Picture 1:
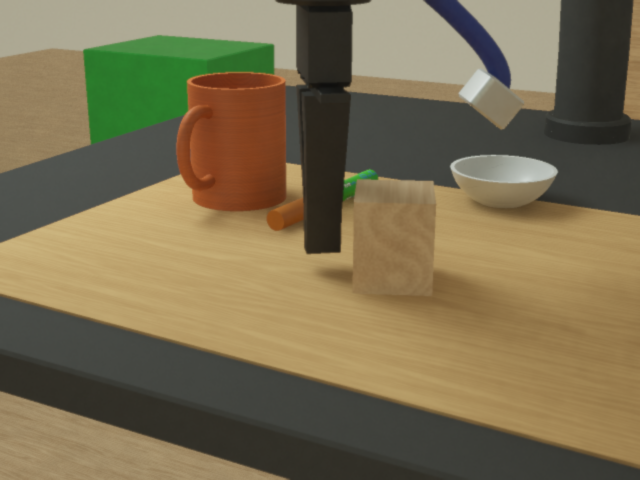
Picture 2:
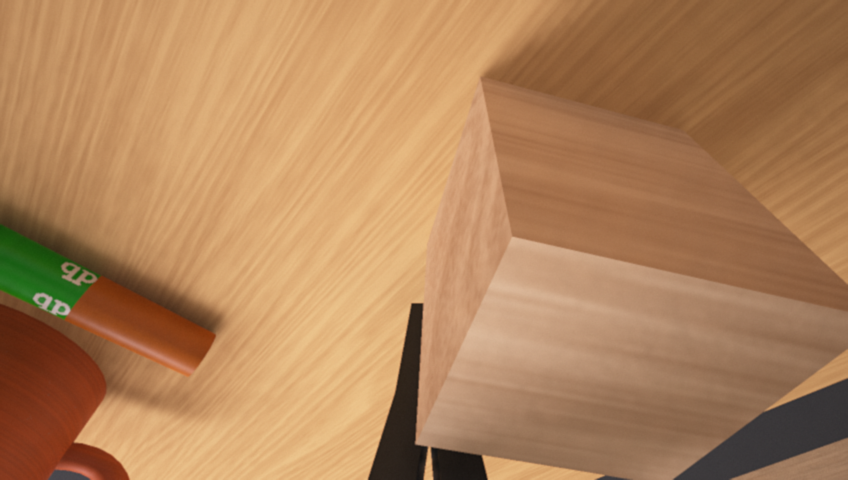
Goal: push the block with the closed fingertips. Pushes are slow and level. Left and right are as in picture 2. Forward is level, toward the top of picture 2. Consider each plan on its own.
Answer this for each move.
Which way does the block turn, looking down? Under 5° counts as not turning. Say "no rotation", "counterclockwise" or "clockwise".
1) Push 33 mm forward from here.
clockwise
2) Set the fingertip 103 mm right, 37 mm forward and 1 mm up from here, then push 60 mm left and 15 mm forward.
counterclockwise
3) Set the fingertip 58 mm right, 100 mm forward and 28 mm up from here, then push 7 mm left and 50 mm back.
clockwise
